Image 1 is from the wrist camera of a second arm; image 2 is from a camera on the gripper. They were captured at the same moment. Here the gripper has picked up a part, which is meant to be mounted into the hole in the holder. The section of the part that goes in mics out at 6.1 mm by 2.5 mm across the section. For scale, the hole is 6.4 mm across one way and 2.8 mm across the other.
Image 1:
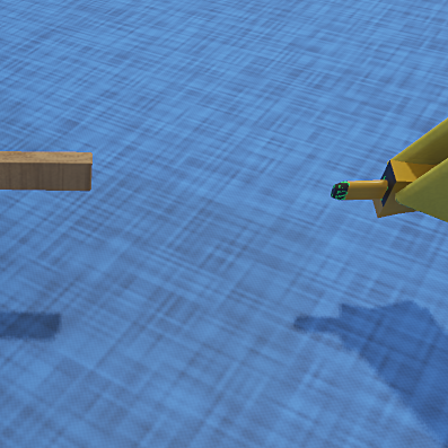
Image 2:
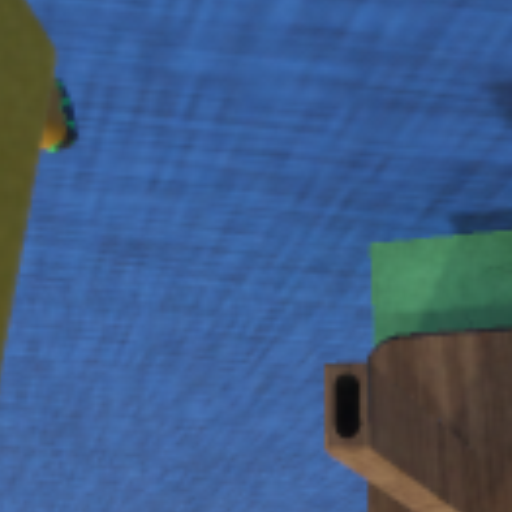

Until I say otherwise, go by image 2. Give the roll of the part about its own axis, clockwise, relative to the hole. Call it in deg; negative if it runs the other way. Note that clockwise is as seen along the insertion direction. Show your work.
Across its leading end, its midline runs from x=55, y=126 to x=75, y=118
Matched to the hole, that would run from x=55, y=124 to x=75, y=121
So it's rolled about 14° anticlockwise
Answer: -14
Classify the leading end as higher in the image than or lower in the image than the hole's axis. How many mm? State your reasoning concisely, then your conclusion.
Leading end at x=65, y=122, hole at x=347, y=405
Gap along the axis ≈ 60.7 mm
Pushed straight in, it lands at x=333, y=347
Its miss has a component of 59.5 px toward the top of the picture
Scale that way ≈ 10.05 px/mm
Offset = 59.5 / 10.05 = 5.9 mm
Answer: 5.9 mm higher
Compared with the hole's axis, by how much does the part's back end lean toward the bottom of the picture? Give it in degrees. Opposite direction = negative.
3
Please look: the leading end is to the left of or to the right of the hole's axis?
Left
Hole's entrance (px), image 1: x=91, y=171
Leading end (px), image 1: x=332, y=191
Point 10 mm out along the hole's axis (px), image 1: x=131, y=172
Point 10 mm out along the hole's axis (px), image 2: x=313, y=379
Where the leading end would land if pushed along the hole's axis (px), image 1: x=90, y=187
